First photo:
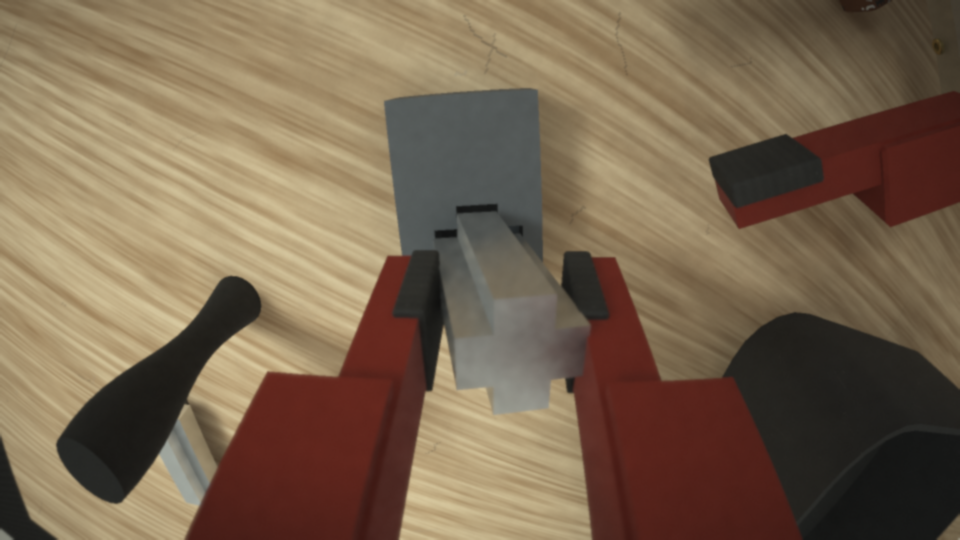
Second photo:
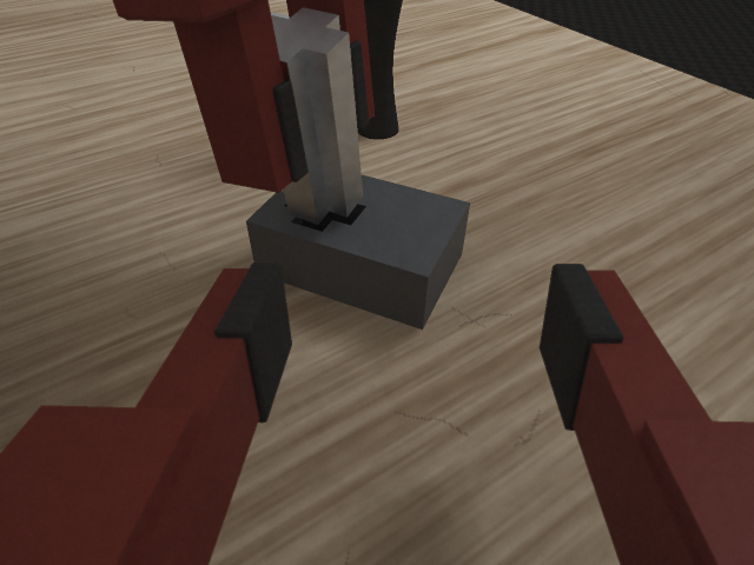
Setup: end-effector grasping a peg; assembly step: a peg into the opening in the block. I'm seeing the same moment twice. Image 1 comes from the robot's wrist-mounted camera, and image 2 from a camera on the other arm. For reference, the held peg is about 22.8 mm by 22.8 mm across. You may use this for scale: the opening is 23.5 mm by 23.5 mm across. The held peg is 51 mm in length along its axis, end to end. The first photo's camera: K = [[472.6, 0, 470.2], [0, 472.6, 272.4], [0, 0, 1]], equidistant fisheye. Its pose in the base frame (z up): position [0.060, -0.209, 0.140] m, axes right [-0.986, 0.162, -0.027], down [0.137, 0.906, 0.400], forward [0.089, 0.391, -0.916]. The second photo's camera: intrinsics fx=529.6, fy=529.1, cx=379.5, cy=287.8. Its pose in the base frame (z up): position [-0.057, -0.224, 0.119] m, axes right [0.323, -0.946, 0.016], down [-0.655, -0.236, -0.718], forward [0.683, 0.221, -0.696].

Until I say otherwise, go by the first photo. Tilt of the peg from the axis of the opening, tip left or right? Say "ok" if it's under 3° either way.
left

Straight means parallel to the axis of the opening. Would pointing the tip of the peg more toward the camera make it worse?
No

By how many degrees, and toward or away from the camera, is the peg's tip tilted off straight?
2 degrees, away from the camera.

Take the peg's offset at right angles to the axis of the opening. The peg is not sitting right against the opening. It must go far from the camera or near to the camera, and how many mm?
Near to the camera, by 0.8 mm.

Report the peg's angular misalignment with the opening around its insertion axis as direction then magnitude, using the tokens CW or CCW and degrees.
CW 3
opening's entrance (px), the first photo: [479, 247]
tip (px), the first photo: [477, 254]
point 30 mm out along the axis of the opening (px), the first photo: [478, 297]
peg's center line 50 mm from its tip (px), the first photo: [522, 355]
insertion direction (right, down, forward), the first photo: [0.03, -0.40, 0.92]
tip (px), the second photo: [323, 195]
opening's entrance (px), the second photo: [325, 206]
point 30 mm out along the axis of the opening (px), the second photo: [318, 115]
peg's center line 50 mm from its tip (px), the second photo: [296, 37]
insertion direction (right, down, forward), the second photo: [-0.02, 0.72, 0.70]
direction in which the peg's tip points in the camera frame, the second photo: [0.04, 0.60, 0.80]
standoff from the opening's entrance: 3.3 mm
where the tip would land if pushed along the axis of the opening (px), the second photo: [323, 204]
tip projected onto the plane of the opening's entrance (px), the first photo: [477, 249]

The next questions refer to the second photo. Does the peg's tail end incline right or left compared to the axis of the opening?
left

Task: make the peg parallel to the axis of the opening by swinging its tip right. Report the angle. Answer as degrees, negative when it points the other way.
-4

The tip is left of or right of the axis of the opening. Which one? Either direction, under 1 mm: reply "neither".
neither

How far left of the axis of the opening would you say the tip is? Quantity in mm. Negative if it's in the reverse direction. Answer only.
+0.4
